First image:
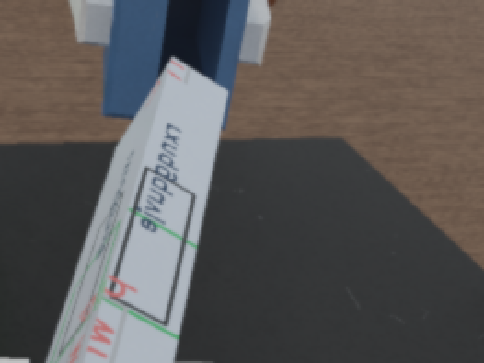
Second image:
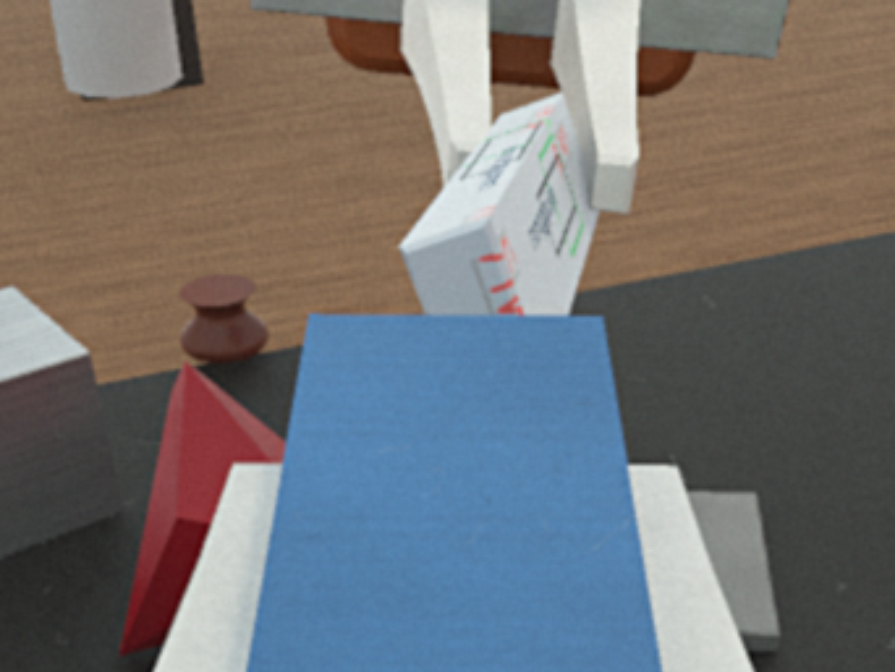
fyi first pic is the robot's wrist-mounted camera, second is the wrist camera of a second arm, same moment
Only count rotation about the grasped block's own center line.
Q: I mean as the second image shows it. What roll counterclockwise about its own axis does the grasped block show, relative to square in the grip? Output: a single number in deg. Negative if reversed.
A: +25.9
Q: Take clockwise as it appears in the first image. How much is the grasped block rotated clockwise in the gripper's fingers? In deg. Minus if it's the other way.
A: +25.9
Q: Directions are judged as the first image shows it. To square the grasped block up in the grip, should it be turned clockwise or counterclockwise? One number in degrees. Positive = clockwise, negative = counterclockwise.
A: -25.9
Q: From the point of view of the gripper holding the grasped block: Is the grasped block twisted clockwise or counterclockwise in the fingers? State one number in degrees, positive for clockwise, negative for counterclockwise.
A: +25.9
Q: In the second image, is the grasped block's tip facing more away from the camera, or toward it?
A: Toward
